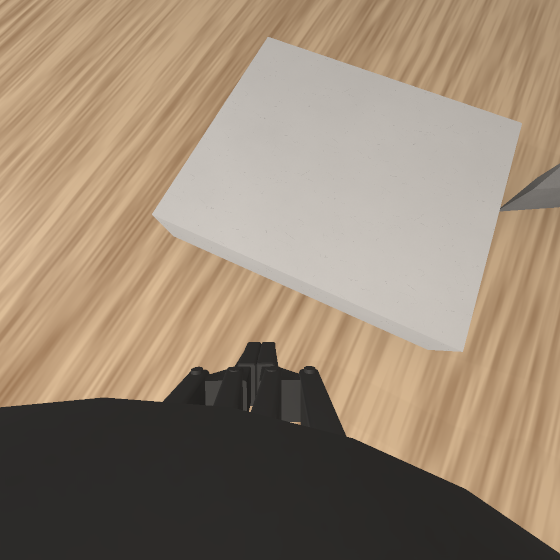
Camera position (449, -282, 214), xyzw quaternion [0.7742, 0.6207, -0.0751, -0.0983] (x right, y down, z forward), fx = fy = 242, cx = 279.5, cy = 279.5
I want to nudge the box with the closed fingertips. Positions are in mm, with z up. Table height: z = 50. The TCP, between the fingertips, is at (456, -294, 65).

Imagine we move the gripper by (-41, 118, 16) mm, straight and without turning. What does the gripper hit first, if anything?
The box

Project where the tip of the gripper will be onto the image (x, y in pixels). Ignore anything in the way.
(442, 243)
